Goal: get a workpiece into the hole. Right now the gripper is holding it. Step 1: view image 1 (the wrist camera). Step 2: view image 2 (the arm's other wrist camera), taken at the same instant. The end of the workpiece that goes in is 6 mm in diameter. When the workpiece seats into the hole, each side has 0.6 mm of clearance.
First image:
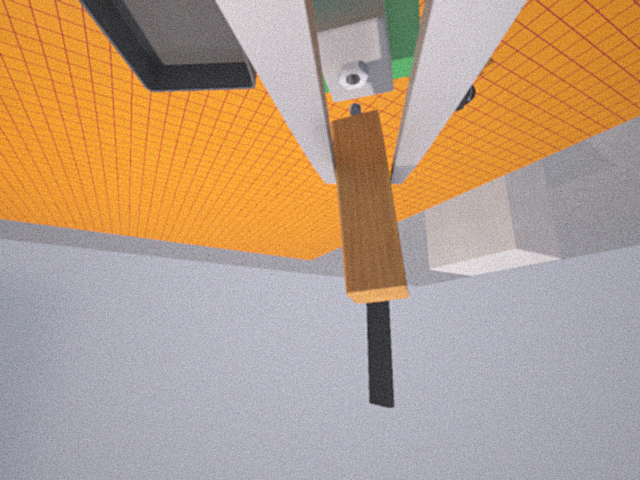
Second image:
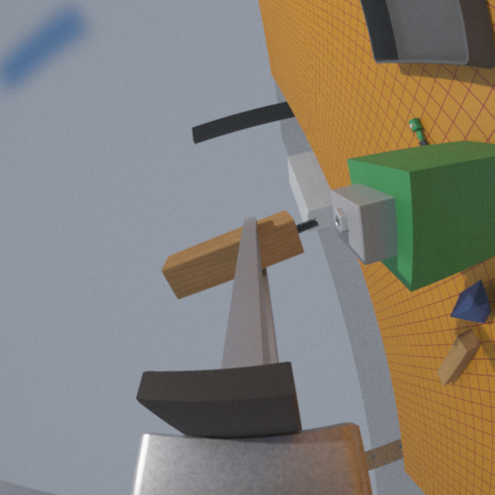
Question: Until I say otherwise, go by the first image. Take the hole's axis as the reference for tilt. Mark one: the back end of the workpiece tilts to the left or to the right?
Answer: right
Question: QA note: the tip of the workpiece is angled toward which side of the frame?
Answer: Left
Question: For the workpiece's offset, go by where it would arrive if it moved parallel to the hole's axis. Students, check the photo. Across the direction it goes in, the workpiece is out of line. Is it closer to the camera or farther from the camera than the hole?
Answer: Farther
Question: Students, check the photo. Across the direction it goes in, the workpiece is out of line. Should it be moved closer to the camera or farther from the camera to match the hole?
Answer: Closer
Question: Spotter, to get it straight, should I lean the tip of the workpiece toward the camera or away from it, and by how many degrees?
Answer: Toward the camera, 5°
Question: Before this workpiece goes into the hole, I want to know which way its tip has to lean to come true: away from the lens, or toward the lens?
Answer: Toward the lens
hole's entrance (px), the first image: (353, 79)
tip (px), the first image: (355, 106)
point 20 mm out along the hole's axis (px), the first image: (353, 113)
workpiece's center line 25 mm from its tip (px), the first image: (360, 147)
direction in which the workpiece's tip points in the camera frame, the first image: [-0.06, -0.92, 0.38]
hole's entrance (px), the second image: (337, 221)
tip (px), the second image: (317, 221)
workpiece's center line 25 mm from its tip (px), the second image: (279, 236)
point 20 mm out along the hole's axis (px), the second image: (305, 229)
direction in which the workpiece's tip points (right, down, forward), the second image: [0.93, -0.36, -0.07]
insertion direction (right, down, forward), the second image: [0.96, -0.25, -0.10]
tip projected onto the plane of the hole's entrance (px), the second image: (333, 217)
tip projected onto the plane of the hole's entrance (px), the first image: (354, 88)
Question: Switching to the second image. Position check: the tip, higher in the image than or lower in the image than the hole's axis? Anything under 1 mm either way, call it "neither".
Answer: higher
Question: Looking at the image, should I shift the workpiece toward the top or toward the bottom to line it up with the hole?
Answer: Shift it toward the bottom of the image.
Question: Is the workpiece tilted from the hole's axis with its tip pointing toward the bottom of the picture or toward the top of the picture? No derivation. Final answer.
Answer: up
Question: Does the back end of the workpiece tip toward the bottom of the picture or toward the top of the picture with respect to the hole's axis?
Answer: down
